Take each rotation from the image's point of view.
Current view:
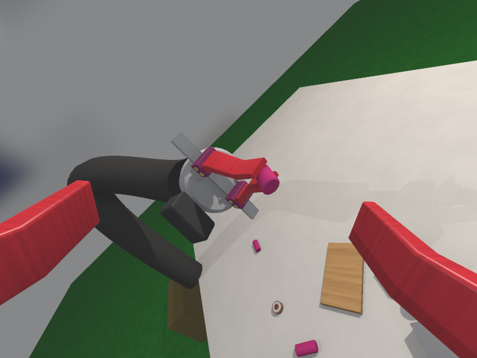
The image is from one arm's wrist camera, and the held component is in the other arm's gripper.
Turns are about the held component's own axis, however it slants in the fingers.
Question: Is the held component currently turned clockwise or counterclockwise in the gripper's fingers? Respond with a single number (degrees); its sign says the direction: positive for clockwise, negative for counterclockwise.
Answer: -11
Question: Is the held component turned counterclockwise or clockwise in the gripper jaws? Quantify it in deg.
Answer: 11 degrees counterclockwise
